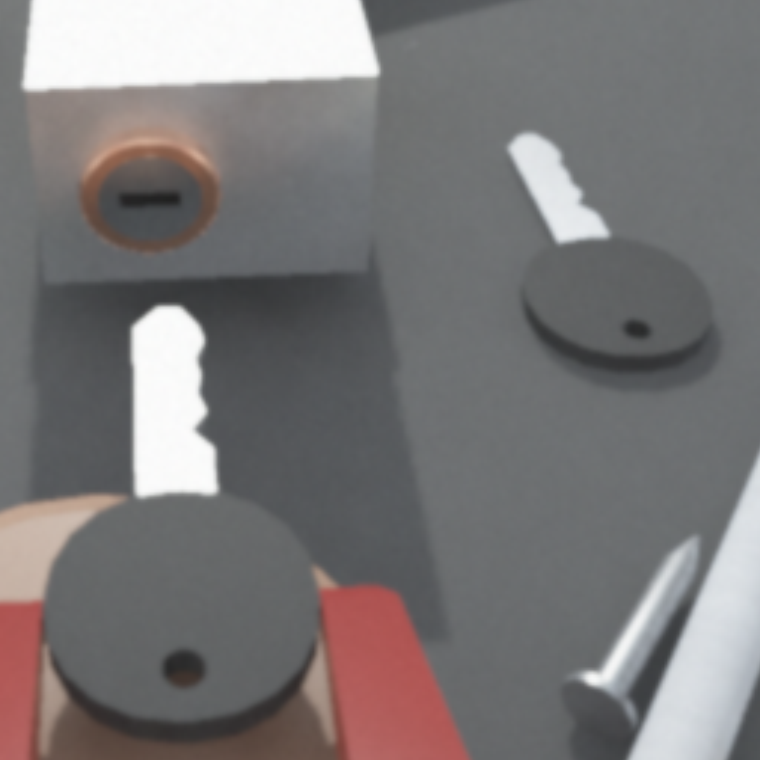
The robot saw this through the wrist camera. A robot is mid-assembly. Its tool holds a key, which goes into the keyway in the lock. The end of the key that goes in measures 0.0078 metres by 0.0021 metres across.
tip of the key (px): (168, 315)
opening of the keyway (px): (149, 199)
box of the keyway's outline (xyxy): [119, 190, 180, 207]
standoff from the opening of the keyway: 24.9 mm
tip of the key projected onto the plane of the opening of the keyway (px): (164, 188)
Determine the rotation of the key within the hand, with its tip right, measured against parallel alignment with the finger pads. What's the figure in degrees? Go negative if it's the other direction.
0.0
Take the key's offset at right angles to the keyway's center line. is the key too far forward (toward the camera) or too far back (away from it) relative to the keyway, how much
too far forward, 1.7 mm
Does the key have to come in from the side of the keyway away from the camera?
No
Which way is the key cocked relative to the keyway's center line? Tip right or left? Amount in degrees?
left, 0.2°
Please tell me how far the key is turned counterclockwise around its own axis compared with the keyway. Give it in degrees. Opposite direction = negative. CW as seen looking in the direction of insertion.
0.0
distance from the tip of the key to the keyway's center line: 2.6 mm
